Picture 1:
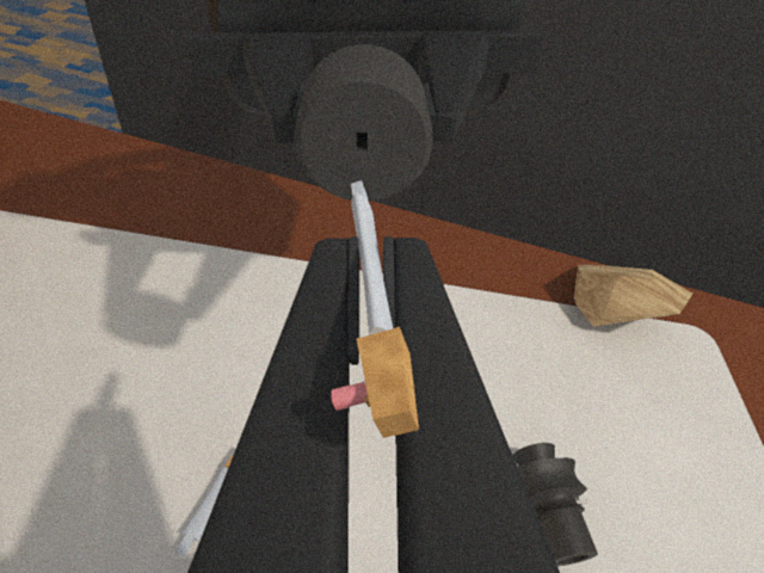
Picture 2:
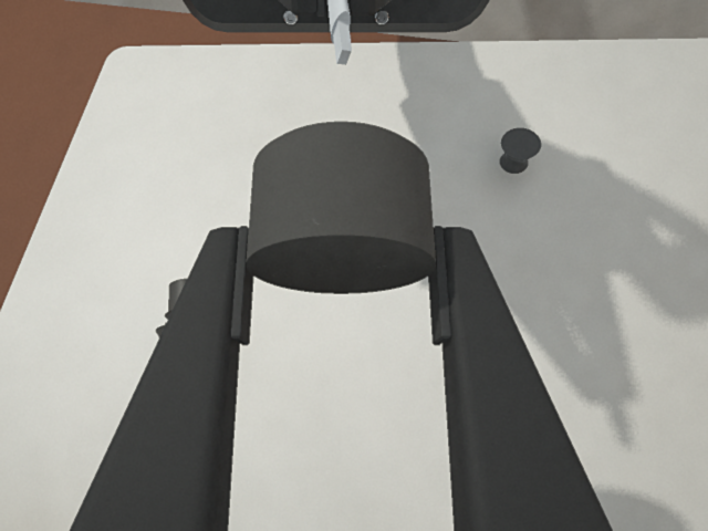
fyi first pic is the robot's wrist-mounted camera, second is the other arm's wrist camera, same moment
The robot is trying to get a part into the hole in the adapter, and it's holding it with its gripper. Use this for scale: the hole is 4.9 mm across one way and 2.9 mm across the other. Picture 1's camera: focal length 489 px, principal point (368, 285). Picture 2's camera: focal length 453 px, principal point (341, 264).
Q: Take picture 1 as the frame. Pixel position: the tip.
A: (359, 190)
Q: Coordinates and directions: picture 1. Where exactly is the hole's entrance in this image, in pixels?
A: (361, 141)
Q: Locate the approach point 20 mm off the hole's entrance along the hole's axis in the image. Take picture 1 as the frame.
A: (361, 182)
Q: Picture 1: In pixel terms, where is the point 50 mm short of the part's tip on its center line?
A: (389, 382)
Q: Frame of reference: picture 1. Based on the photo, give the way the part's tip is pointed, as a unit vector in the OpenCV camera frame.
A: [-0.10, -0.68, 0.72]
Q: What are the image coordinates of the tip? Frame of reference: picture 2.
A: (344, 57)
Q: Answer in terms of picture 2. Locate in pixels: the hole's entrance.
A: (343, 165)
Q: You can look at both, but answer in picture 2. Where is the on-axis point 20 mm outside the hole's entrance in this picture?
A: (342, 85)
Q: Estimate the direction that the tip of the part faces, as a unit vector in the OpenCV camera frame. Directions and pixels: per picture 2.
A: [0.10, 0.94, -0.32]
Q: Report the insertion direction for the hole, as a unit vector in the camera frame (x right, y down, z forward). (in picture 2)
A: [0.00, 0.95, -0.32]
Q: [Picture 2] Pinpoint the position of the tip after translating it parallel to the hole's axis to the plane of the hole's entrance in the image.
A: (344, 161)
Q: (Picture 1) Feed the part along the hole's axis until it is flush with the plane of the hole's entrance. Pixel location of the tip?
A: (360, 134)
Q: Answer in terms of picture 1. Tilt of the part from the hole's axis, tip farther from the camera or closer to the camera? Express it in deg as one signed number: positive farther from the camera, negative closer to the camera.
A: 0
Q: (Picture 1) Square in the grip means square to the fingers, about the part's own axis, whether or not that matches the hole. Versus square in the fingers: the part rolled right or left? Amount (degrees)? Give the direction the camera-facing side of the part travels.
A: left, 16°
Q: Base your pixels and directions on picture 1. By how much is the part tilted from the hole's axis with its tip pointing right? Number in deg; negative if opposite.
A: -6
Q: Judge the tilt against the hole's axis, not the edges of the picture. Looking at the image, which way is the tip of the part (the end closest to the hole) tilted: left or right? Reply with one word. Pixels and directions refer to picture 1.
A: left
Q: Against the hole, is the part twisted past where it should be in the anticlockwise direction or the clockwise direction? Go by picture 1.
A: anticlockwise
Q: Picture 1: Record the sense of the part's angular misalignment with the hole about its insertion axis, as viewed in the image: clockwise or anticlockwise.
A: anticlockwise
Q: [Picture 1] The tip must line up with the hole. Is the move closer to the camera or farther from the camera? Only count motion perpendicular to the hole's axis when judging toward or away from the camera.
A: farther
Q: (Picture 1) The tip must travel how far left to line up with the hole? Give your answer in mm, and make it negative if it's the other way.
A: -0.4
